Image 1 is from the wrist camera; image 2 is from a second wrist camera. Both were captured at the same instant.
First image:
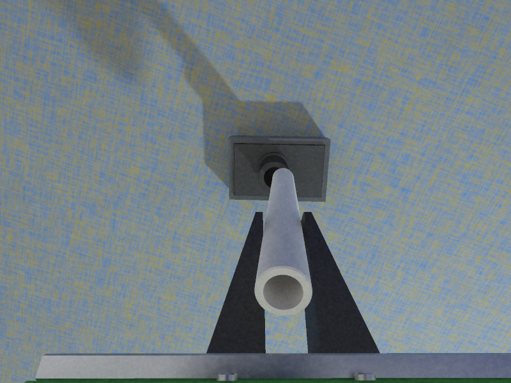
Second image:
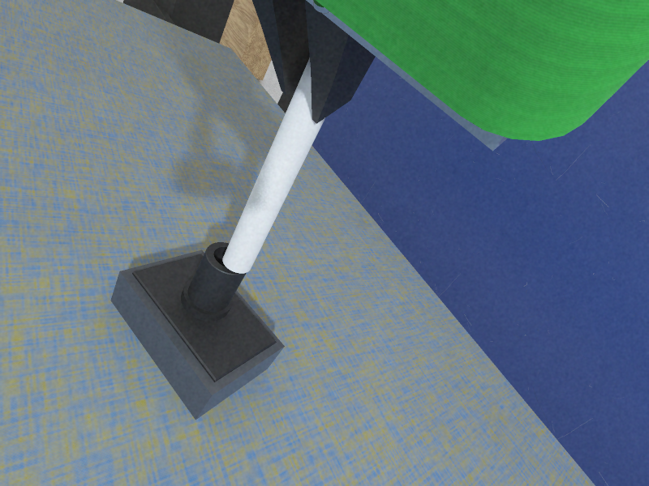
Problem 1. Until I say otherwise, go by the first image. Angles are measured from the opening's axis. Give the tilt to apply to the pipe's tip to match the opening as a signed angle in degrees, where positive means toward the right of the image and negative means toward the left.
-3°
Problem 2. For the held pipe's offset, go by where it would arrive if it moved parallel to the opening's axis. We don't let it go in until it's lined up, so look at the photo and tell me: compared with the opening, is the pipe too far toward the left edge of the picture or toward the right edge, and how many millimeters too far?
Toward the right edge, 5.5 mm
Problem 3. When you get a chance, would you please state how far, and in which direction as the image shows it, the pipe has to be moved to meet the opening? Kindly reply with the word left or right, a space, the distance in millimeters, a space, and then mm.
left 5.5 mm
